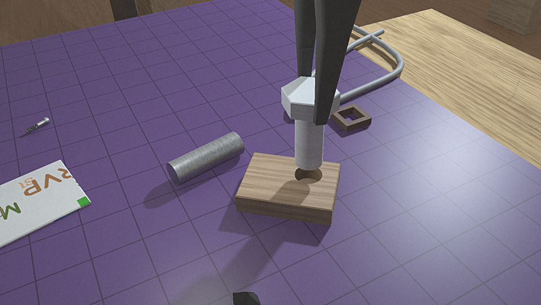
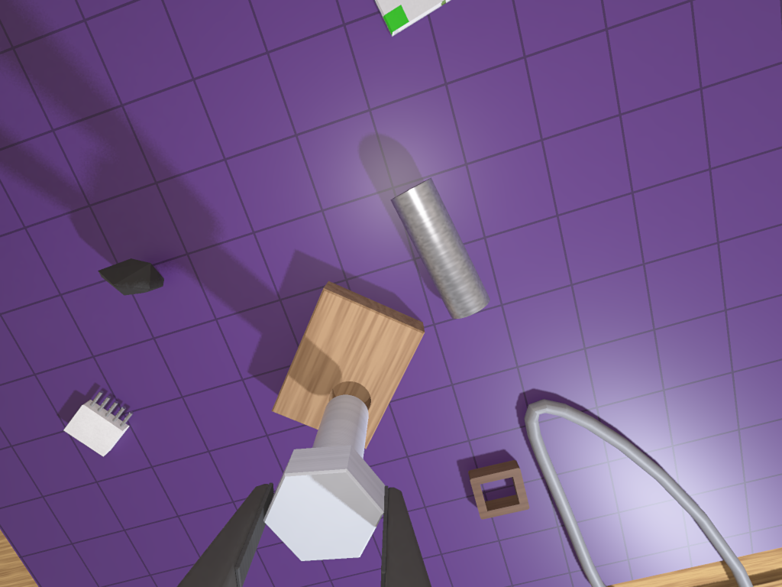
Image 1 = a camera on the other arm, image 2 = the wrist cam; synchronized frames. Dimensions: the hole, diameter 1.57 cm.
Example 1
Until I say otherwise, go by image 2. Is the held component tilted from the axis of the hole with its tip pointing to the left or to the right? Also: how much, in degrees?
Right, 0.2°

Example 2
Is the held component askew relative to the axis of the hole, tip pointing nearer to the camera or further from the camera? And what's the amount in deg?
Nearer, 0.1°
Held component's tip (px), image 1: (308, 161)
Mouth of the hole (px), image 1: (308, 174)
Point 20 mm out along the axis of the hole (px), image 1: (309, 146)
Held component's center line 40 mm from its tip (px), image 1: (310, 99)
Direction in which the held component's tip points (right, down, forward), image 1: [0.03, 0.79, 0.62]
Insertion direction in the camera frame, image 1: [0.03, 0.79, 0.62]
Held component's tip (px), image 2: (346, 414)
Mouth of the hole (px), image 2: (349, 400)
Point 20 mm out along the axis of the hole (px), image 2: (342, 432)
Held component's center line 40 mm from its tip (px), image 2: (326, 500)
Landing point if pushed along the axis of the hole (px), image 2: (349, 400)
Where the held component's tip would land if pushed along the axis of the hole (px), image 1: (308, 174)
